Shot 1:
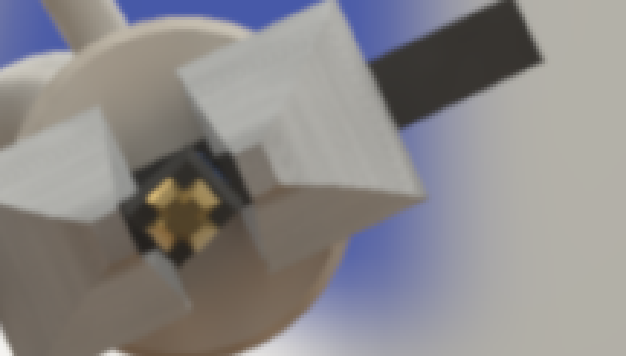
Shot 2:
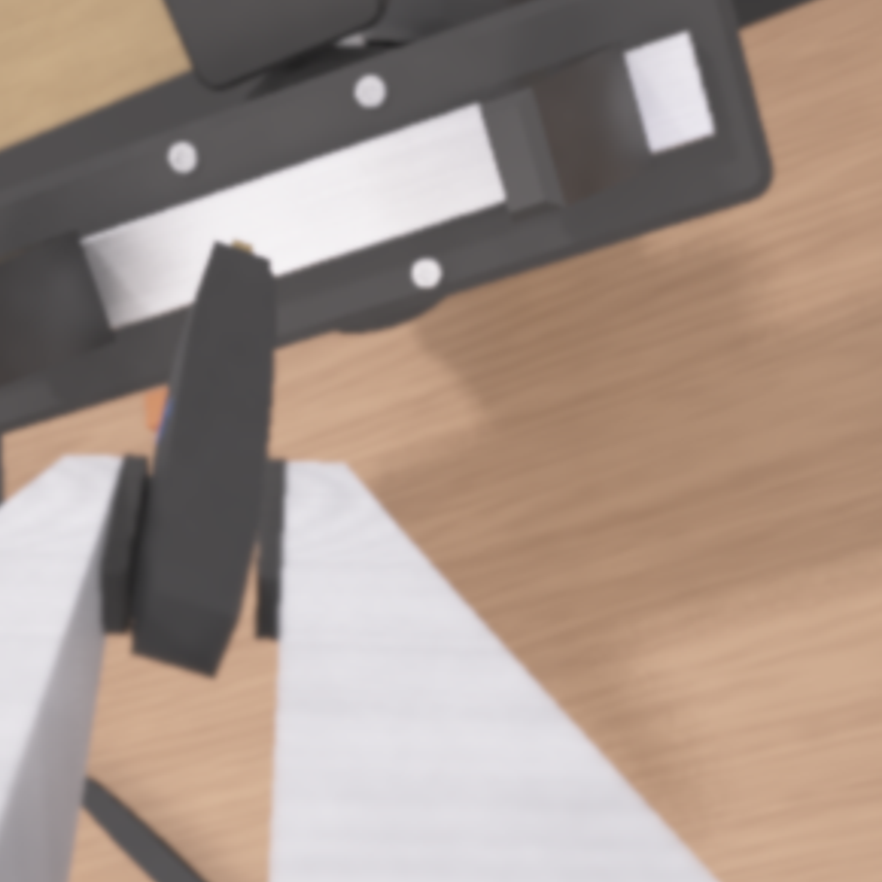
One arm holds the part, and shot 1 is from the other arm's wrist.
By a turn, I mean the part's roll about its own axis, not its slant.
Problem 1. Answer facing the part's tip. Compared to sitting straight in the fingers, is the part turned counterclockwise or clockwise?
Counterclockwise
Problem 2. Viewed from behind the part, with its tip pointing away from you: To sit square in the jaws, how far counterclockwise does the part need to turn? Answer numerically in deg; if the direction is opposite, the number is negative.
18.5
